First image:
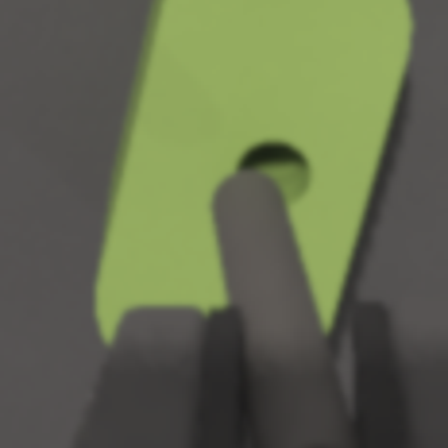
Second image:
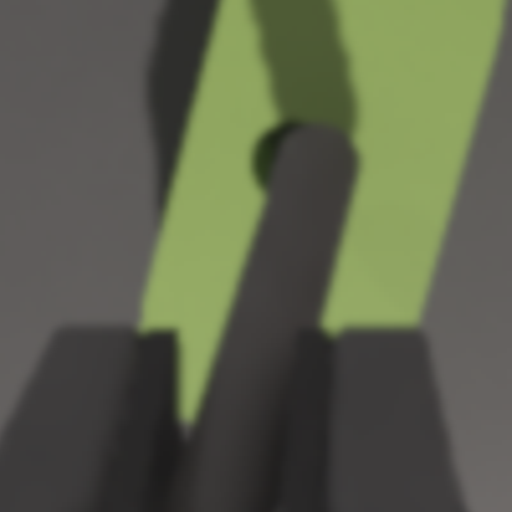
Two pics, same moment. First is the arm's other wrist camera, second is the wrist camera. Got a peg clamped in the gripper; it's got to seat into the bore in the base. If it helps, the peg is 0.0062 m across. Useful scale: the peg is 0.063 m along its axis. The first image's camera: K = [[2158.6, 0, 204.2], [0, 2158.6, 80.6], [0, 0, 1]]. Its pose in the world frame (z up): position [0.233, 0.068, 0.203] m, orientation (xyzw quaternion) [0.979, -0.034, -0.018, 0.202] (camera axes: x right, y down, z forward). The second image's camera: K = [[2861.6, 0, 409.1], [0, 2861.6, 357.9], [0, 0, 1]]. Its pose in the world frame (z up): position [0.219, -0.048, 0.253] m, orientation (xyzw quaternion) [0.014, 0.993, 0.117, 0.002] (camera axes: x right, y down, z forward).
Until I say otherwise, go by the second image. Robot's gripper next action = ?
Tilt the peg's tail end 4° right and 11° up in the image, pivoting on its tip. Shift the peg 2.2 mm left and 0.8 mm down in the image. Then guide it straight in.
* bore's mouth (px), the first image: [273, 175]
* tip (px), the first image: [247, 204]
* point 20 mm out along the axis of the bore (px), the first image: [274, 288]
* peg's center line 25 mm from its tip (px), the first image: [268, 293]
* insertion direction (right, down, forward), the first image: [0.02, -0.40, 0.92]
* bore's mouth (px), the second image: [292, 163]
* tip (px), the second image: [319, 161]
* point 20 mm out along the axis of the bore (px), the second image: [281, 211]
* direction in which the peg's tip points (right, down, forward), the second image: [0.07, -0.42, 0.91]
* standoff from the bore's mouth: 3.8 mm
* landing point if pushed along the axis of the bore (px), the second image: [321, 152]
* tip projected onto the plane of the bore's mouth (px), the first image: [247, 184]
